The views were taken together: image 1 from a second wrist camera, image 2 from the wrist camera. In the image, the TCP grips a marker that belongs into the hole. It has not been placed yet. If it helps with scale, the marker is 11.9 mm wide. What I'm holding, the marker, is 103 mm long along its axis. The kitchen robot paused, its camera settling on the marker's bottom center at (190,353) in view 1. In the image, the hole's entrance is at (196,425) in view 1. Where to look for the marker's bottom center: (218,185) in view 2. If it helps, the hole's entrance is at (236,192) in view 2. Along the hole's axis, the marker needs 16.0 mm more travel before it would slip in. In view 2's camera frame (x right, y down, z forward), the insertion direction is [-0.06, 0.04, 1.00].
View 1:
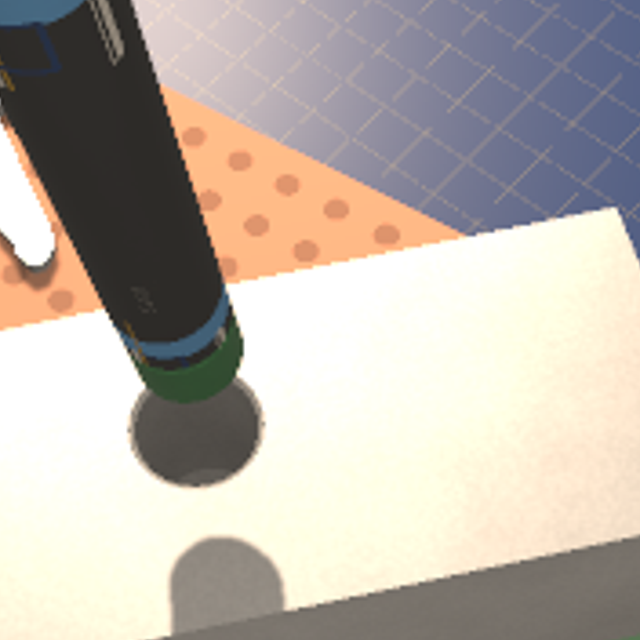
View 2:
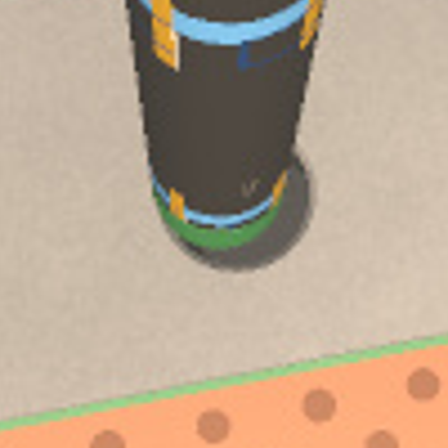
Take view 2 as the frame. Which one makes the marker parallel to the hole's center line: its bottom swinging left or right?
right

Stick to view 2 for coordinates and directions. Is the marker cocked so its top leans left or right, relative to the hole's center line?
right

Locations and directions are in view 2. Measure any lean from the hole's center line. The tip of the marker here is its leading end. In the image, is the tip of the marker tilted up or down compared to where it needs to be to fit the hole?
down

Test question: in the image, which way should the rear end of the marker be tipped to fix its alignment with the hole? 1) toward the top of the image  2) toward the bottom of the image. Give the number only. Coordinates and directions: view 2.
2
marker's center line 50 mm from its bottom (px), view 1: (89,113)
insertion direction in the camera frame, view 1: [0.06, 0.56, 0.83]
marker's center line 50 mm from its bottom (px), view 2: (223,39)
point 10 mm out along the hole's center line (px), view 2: (228,183)
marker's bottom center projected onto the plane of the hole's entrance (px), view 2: (231,200)
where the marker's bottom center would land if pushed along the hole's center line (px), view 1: (200,420)
